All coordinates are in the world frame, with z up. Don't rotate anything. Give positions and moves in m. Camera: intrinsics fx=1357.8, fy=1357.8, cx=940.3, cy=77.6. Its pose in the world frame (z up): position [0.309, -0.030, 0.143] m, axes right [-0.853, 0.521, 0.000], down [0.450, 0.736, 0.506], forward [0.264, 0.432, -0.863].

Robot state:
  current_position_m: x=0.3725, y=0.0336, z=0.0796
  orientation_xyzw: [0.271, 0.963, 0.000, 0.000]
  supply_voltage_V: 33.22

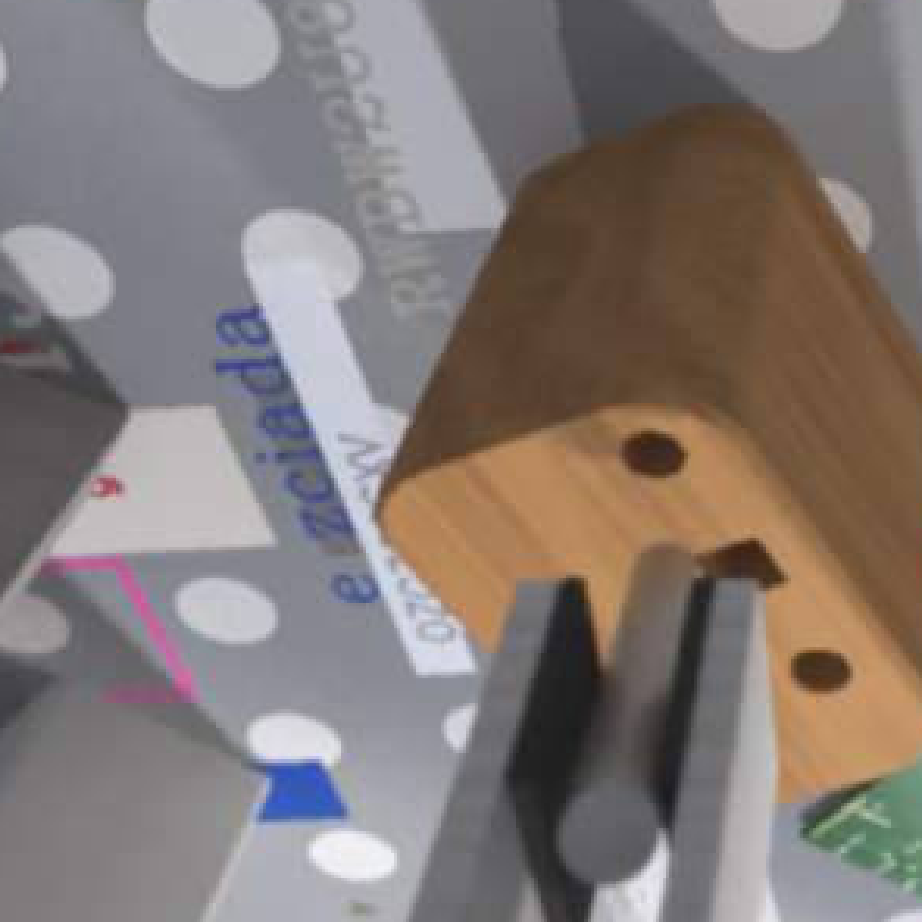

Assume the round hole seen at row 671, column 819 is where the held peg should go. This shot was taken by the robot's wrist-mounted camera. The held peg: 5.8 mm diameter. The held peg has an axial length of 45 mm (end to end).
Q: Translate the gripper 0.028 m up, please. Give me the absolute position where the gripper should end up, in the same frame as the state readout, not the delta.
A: x=0.3725, y=0.0336, z=0.1076

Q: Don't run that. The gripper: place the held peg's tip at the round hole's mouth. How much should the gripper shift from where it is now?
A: x=0.0027, y=0.0279, z=-0.0082
